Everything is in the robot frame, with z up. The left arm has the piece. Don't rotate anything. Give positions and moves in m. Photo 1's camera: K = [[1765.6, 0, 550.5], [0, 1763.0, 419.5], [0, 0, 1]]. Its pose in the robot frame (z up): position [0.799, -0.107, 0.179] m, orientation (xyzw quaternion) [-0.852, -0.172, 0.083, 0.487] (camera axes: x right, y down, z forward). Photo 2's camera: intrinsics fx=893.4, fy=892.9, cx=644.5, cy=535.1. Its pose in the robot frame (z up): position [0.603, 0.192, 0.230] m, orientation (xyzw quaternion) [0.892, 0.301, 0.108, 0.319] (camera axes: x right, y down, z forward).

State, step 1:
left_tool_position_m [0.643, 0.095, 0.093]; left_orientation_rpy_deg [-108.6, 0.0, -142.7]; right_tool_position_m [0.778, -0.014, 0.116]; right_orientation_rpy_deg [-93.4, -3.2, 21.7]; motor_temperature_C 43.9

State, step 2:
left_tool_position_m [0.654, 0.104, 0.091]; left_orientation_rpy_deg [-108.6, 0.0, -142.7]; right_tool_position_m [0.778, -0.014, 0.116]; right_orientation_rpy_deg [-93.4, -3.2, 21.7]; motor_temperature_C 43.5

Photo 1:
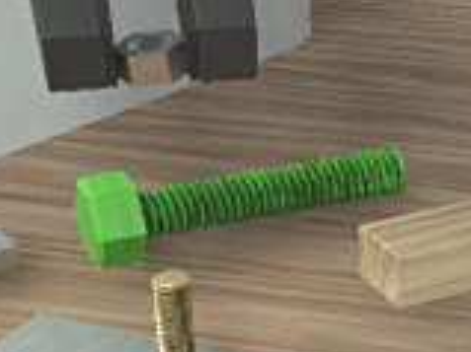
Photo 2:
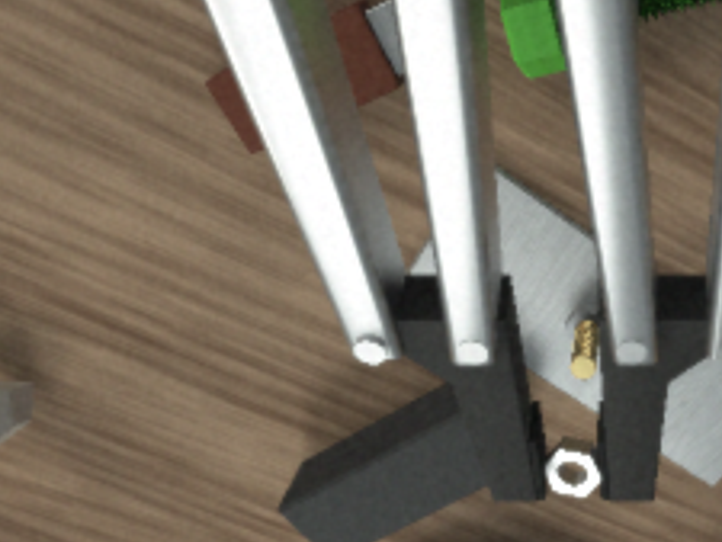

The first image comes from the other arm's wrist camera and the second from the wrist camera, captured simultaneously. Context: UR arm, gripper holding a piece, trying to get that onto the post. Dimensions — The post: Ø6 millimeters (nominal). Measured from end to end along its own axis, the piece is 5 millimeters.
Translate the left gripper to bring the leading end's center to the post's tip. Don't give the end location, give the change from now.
[-0.001, 0.000, -0.034]

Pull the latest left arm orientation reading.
[-108.6, 0.0, -142.7]

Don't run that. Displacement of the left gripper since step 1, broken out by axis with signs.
[0.011, 0.009, -0.002]

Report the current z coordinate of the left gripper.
0.091
